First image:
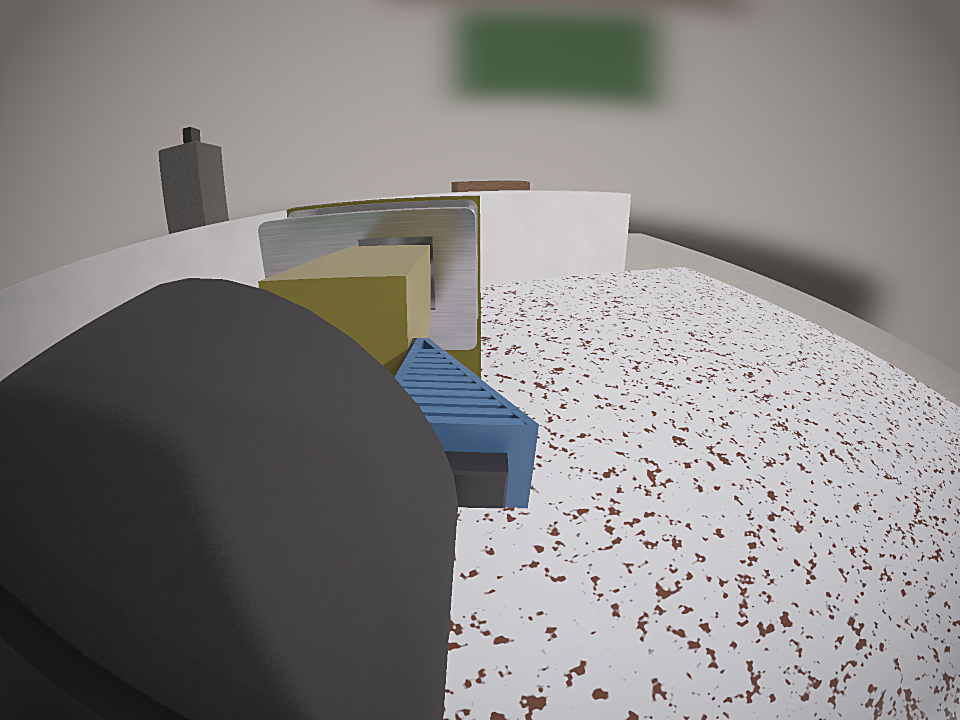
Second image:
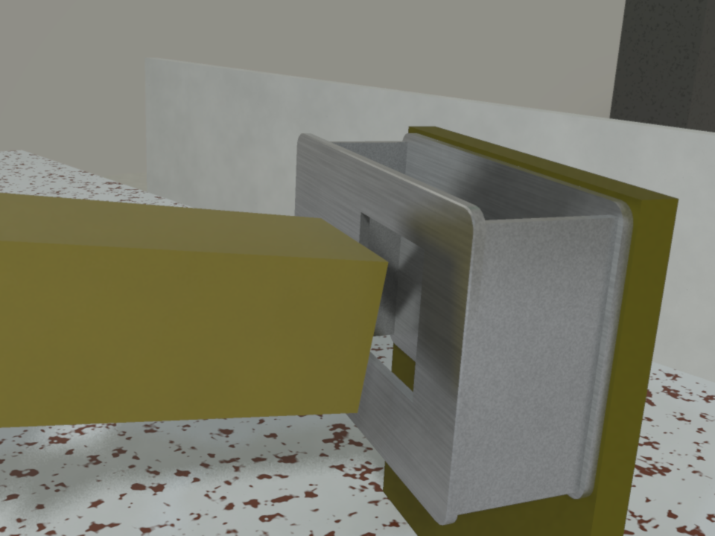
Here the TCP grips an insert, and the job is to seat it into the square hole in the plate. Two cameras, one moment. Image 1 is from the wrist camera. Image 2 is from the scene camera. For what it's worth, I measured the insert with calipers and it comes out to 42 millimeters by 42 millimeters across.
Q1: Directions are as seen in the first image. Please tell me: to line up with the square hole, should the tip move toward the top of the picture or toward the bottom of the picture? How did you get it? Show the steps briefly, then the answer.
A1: Tip at (390, 284), square hole at (396, 274)
Gap along the axis ≈ 14.2 mm
Pushed straight in, it lands at (396, 277)
Its miss has a component of 2.3 px toward the bottom of the picture
Scale that way ≈ 1.71 px/mm
Offset = 2.3 / 1.71 = 1.3 mm
So: up
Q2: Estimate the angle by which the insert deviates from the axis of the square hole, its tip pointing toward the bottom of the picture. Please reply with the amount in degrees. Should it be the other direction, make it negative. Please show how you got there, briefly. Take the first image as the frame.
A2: Tip at (390, 284)
50 mm back along its center line: (373, 305)
If it were straight, that would be at (366, 320)
The difference has a component of 14.6 px toward the top of the picture
At about 2.25 px/mm, that's 14.6 / 2.25 = 6.5 mm
Its tail end leans asin(6.5 / 50) = 7° that way, so its tip points toward the bottom of the picture
So: 7
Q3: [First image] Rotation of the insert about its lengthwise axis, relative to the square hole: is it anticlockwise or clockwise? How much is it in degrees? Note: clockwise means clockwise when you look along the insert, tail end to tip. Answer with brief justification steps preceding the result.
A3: Across its tip, its midline runs from (352, 285) to (430, 284)
Matched to the square hole, that would run from (352, 286) to (430, 283)
So it's rolled about 2° clockwise
So: clockwise, 2 degrees
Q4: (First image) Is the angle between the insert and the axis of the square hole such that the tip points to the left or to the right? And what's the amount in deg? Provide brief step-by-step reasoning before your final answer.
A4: Tip at (390, 284)
50 mm back along its center line: (373, 305)
If it were straight, that would be at (366, 320)
The difference has a component of 8.4 px to the right
At about 2.28 px/mm, that's 8.4 / 2.28 = 3.7 mm
Its tail end leans asin(3.7 / 50) = 4° that way, so its tip points to the left
So: left, 4 degrees
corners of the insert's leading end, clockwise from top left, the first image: (351, 246), (430, 244), (430, 322), (354, 323)
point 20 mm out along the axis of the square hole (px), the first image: (388, 285)
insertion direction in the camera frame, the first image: [0.01, -0.46, 0.89]
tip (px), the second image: (338, 310)
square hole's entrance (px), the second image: (385, 302)
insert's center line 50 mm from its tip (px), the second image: (160, 306)
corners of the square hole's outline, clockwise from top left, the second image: (360, 211), (424, 249), (412, 402), (353, 344)
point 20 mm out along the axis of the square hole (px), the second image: (319, 307)
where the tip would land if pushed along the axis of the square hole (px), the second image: (384, 306)
